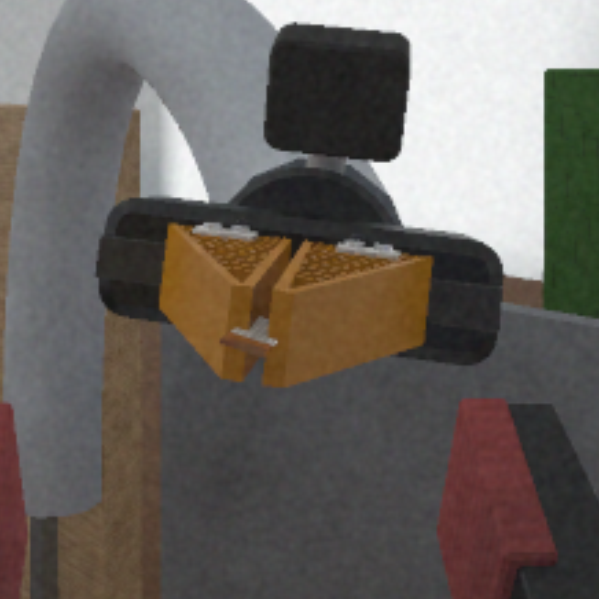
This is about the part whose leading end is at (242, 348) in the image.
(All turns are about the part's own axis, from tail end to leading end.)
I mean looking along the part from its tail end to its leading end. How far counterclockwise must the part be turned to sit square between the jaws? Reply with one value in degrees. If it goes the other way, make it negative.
-9

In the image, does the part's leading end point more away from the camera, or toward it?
Toward
